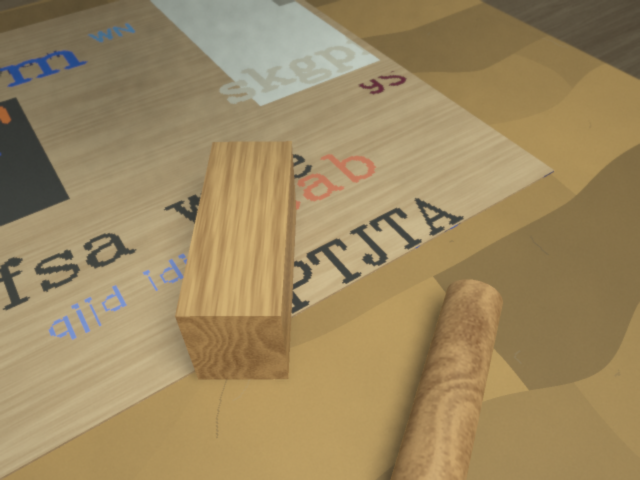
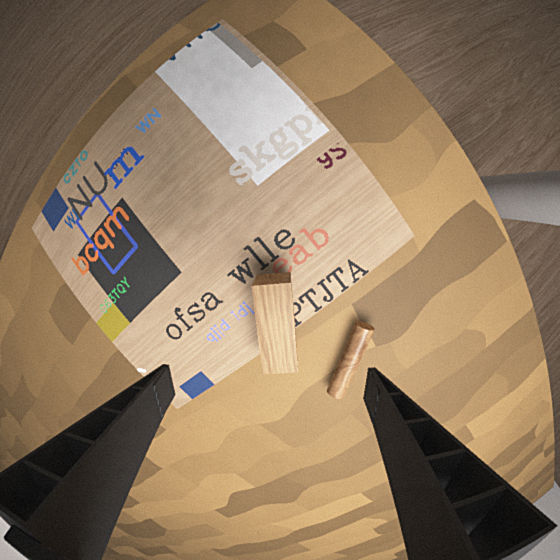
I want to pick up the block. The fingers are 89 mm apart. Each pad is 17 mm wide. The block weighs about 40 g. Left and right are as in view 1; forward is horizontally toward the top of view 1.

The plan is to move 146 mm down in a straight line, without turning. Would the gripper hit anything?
Yes.
